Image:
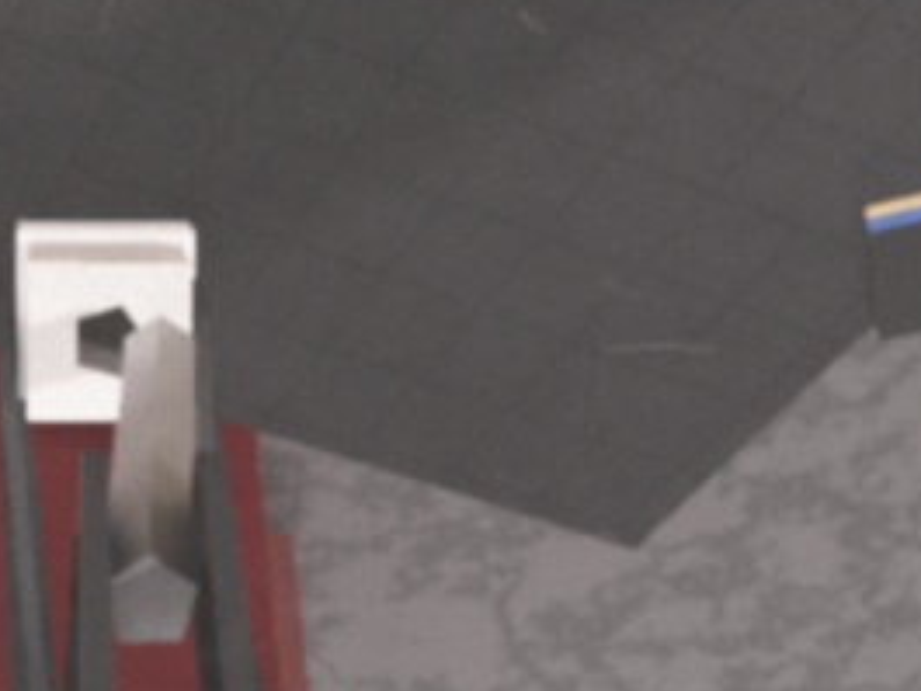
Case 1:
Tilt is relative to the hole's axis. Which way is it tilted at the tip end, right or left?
right

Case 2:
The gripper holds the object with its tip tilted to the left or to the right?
The tip is tilted to the right.

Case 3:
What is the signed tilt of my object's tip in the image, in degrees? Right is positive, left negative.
4°

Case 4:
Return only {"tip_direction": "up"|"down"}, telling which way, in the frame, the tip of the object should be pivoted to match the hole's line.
{"tip_direction": "down"}

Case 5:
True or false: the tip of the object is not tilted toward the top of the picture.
False

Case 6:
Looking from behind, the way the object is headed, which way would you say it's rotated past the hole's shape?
Counterclockwise.

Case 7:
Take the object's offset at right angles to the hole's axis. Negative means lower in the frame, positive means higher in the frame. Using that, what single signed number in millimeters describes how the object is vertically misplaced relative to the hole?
+1.0 mm

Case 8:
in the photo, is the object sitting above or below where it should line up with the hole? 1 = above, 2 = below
1

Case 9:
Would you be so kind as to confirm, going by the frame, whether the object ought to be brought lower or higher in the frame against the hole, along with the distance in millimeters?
Lower, 1.0 mm

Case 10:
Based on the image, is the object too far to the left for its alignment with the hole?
No
